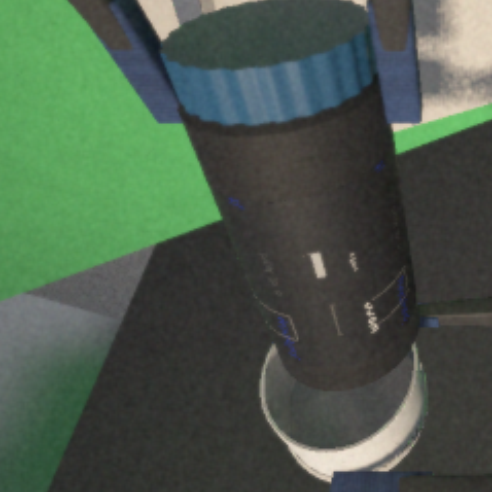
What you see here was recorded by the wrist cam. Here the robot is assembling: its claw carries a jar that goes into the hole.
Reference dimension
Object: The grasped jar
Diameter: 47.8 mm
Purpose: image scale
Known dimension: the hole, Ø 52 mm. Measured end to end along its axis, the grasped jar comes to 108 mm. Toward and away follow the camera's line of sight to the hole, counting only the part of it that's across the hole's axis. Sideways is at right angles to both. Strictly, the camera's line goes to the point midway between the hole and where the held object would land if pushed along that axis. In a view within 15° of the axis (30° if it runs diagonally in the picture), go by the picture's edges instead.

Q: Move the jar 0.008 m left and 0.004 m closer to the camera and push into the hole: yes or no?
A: No. Swing the jar's tail end 5 degrees left and 11 degrees closer to the camera, pivoting on its leading end. Then make that move, and slide it straight in.
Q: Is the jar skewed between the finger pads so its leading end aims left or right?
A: right
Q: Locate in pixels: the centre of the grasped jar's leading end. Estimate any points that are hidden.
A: (351, 329)
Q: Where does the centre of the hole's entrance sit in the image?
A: (340, 366)
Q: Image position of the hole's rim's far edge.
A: (314, 307)
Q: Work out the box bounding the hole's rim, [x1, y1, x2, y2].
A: [264, 299, 413, 448]
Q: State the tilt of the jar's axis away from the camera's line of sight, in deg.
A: 39 degrees
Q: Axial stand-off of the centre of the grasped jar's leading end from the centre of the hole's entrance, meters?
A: 0.012 m
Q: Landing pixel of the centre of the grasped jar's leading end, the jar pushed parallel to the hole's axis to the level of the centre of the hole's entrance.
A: (356, 343)
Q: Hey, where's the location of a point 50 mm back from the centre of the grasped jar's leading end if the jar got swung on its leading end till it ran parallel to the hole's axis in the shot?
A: (319, 249)
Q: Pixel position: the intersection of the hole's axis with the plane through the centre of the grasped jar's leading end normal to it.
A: (333, 352)
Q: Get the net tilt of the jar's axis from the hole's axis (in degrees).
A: 12 degrees
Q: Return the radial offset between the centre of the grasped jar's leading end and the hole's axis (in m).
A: 0.009 m
